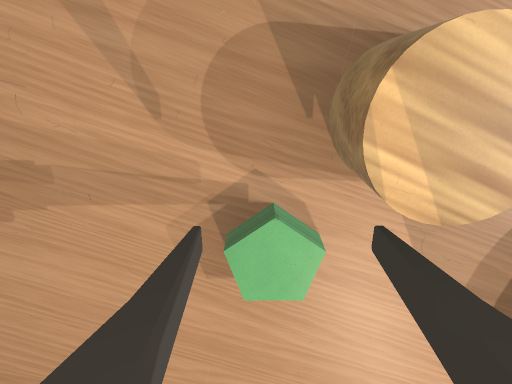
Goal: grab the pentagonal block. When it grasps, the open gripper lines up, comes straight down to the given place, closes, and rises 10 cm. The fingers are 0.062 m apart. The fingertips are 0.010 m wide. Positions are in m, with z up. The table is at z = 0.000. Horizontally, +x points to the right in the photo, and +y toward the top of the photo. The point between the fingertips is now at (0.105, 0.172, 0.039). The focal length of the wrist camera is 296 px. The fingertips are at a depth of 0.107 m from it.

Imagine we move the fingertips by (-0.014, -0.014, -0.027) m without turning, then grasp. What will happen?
A finger hits the pentagonal block on the way in.

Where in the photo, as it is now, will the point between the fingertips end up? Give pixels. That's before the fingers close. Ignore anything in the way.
(249, 235)

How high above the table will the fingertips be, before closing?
0.013 m

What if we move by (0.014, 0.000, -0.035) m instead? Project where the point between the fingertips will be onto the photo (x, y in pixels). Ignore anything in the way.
(309, 201)

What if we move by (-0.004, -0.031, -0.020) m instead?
(273, 274)

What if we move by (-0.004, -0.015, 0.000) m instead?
(275, 271)

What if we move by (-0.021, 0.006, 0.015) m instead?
(225, 242)

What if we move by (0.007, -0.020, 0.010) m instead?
(308, 301)

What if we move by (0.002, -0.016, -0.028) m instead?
(284, 237)

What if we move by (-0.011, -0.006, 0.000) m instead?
(256, 251)
